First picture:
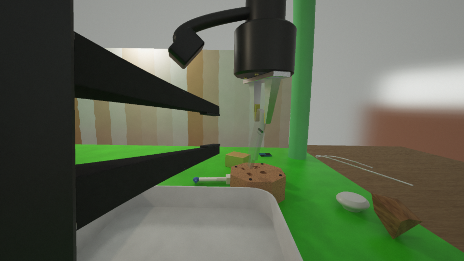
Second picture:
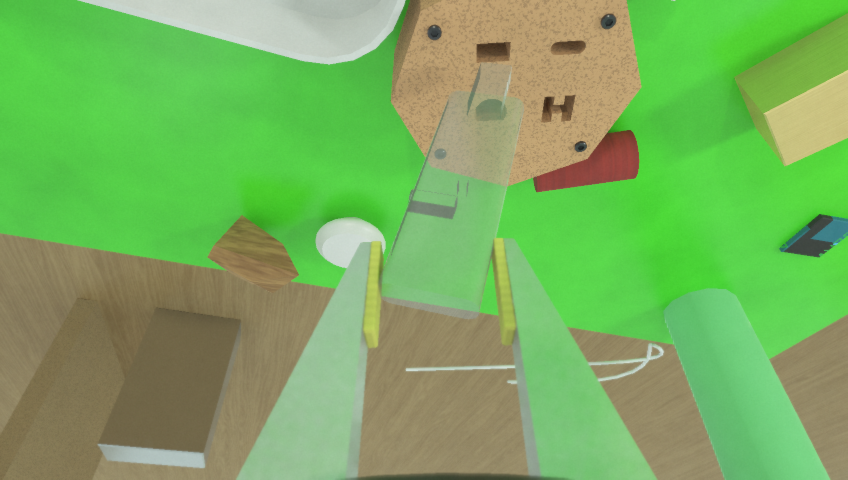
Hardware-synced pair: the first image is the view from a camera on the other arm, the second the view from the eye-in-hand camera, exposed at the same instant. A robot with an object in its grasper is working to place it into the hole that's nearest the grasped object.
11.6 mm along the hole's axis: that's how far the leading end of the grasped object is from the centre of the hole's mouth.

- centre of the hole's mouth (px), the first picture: (249, 174)
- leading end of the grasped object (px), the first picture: (250, 166)
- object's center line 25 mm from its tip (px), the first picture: (253, 152)
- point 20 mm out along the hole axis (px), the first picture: (250, 161)
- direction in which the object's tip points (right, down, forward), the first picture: [-0.15, 0.92, 0.36]
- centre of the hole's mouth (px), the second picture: (493, 52)
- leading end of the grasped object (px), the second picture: (496, 70)
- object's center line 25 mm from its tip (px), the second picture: (481, 118)
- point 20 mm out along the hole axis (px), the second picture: (499, 84)
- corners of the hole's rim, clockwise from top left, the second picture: (476, 43), (510, 41), (509, 60), (476, 62)
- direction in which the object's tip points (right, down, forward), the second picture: [0.26, -0.77, 0.59]
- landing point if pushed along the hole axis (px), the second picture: (492, 53)
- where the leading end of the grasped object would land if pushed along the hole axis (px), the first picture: (249, 174)

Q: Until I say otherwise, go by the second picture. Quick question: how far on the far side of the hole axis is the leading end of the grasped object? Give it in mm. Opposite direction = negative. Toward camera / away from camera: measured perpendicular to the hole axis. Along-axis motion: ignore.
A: 0.1
